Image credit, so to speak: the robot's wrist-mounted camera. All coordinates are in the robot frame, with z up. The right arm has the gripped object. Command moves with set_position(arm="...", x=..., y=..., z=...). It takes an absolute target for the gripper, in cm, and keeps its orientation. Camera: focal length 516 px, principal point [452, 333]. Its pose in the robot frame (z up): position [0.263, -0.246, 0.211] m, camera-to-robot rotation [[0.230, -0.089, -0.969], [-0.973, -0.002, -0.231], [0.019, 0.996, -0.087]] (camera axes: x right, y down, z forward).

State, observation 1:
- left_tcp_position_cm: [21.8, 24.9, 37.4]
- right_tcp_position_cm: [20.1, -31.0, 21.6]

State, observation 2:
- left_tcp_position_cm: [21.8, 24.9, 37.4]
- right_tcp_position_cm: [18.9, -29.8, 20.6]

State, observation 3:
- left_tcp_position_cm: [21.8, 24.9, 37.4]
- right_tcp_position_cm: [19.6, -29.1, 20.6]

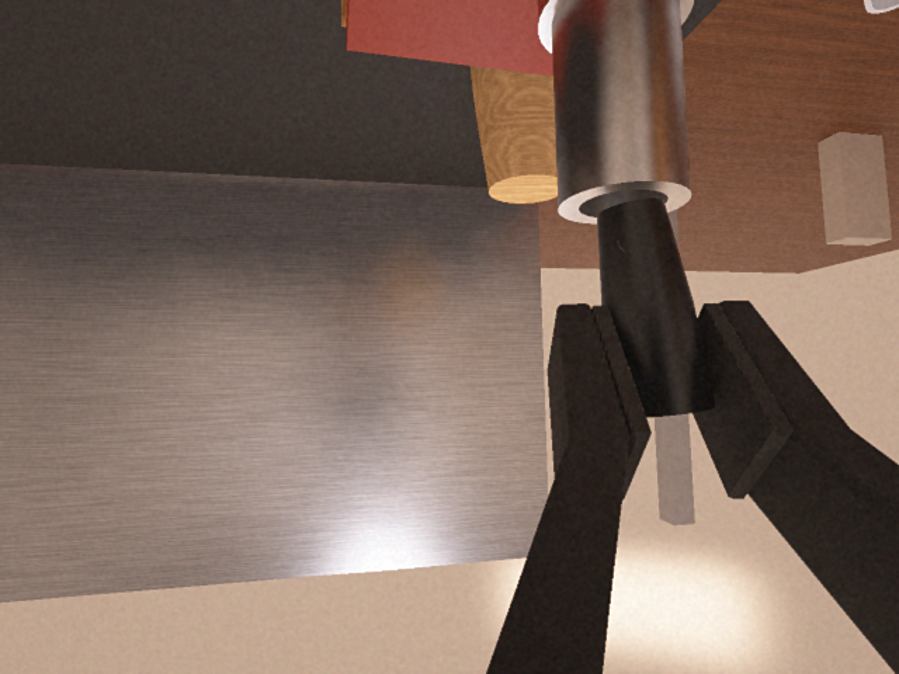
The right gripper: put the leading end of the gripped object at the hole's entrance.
set_position(arm="right", x=19.2, y=-29.2, z=20.4)
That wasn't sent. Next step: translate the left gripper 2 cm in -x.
set_position(arm="left", x=19.8, y=24.9, z=37.4)
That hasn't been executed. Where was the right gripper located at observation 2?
[18.9, -29.8, 20.6]
